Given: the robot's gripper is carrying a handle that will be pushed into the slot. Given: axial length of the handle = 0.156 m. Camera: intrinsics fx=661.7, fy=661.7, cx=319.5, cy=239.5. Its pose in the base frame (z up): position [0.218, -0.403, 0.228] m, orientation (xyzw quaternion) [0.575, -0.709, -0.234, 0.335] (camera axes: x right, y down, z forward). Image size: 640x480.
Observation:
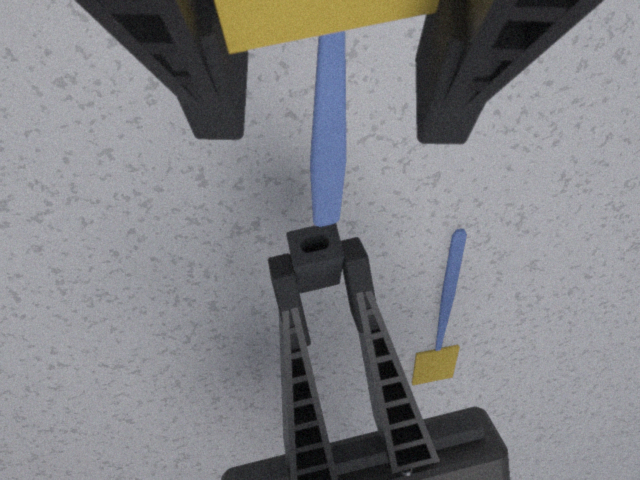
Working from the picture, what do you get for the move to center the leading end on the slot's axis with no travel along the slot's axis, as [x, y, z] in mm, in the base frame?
[-0.7, 4.2, 1.2]
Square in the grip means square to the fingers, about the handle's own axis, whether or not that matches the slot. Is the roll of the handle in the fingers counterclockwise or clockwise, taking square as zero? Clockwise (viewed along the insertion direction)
counterclockwise
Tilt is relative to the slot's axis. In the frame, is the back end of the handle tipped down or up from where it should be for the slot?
down
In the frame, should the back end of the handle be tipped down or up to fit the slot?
up
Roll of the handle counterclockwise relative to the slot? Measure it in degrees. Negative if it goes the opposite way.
-1
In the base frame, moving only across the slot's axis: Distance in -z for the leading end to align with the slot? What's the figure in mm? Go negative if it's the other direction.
-1.2
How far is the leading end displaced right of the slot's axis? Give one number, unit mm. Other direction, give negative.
3.8
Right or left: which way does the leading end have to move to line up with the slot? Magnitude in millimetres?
left, 3.8 mm
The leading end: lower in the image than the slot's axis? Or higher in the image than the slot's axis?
higher
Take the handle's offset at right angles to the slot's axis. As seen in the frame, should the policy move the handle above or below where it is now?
Below
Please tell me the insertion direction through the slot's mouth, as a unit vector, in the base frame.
[-0.88, 0.00, -0.47]
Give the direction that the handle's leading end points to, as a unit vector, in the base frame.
[-0.87, -0.01, -0.50]
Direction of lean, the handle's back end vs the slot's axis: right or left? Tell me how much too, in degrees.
0°
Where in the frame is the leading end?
[326, 221]
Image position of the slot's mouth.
[315, 243]
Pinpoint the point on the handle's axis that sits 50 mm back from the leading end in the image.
[327, 172]
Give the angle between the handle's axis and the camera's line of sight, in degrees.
14°
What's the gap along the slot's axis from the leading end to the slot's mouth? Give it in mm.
Unclear from nearly end-on: probably 8 to 31 mm. A side view would settle it.
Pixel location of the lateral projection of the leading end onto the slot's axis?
[314, 229]
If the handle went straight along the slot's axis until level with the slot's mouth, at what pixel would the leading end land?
[326, 237]
